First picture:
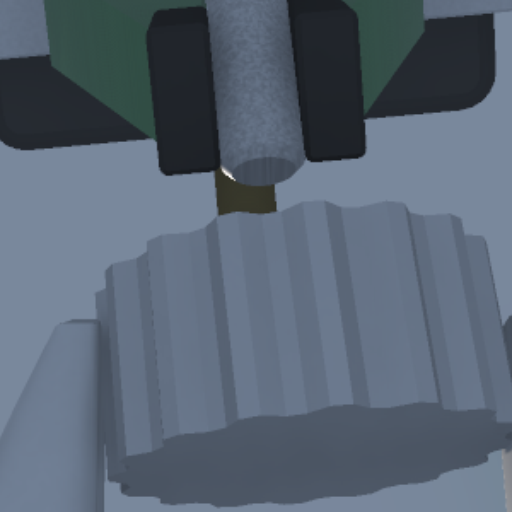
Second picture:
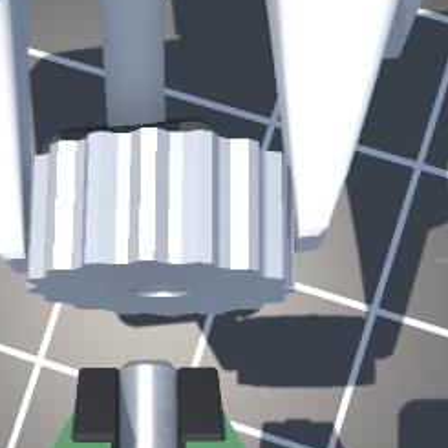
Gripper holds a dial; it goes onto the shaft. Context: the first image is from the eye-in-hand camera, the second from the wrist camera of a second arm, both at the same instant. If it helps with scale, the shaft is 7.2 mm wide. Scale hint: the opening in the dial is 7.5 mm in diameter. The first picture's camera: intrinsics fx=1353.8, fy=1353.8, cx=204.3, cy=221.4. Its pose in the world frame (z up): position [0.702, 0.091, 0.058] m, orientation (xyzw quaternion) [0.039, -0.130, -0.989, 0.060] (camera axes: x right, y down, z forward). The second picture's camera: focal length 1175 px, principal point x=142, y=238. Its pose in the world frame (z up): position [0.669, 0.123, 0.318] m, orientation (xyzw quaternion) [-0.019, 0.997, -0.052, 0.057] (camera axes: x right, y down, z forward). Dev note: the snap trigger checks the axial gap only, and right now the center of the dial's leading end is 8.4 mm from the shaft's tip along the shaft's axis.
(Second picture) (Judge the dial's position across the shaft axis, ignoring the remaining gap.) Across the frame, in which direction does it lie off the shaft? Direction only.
right
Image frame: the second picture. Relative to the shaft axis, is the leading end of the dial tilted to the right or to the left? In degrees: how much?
1° left
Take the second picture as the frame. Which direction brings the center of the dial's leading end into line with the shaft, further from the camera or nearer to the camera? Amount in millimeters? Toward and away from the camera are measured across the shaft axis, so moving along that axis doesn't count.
4.8 mm further
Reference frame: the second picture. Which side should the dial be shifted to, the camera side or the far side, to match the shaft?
The far side, 4.8 mm.
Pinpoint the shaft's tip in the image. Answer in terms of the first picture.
x=264, y=171
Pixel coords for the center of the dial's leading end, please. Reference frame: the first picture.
x=290, y=281
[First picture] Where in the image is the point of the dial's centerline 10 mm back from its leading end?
x=305, y=393
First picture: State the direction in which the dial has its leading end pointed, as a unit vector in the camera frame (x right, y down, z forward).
[-0.10, -0.91, 0.39]
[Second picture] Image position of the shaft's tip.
x=148, y=363
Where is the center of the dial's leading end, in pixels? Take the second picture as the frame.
x=159, y=291
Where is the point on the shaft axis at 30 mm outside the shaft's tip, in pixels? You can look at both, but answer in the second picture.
x=147, y=142
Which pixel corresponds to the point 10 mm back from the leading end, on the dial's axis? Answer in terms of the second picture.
x=161, y=214
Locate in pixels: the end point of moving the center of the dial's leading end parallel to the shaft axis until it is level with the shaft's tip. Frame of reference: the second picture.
x=160, y=356
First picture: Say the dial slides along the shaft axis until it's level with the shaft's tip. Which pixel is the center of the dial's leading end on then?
x=281, y=193
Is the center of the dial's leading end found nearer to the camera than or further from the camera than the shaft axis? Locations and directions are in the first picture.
further
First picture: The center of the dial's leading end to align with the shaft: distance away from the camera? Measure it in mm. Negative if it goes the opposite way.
-4.8
